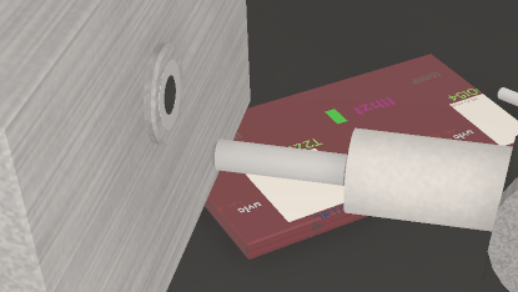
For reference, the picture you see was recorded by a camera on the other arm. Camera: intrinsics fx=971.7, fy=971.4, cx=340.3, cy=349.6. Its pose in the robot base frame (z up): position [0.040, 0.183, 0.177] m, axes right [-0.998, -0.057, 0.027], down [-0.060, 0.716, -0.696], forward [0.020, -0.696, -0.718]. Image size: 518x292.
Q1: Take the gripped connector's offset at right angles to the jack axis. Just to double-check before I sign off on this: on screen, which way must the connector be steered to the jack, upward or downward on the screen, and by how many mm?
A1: Upward, 7 mm
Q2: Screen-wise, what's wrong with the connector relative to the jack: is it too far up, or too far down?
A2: It's too far down on the screen.
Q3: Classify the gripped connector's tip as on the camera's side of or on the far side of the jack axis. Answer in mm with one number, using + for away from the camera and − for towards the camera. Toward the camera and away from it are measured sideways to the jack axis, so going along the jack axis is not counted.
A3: 6
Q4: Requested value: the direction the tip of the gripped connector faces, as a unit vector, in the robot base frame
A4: [0.99, -0.11, 0.00]
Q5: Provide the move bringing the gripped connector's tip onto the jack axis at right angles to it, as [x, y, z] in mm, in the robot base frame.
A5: [0.2, 1.6, 9.1]
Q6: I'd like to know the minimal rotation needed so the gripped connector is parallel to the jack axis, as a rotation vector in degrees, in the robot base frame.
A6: [0, 0, 0]
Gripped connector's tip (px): [214, 154]
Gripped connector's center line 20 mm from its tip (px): [366, 172]
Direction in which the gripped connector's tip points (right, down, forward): [-0.99, -0.14, 0.10]
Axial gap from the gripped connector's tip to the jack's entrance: 5 mm
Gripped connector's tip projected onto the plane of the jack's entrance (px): [180, 149]
